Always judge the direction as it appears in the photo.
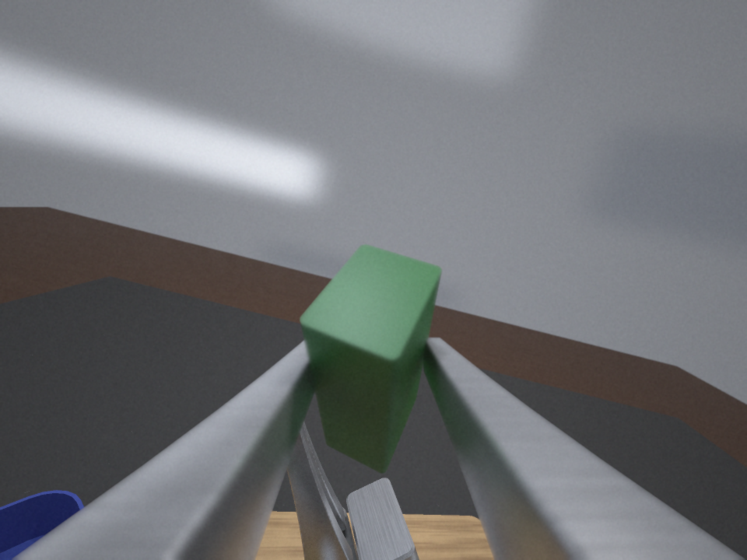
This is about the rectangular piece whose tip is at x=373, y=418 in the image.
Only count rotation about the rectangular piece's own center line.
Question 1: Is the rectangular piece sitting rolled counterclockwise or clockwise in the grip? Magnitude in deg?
clockwise, 26°
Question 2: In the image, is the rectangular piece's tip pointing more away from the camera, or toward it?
away
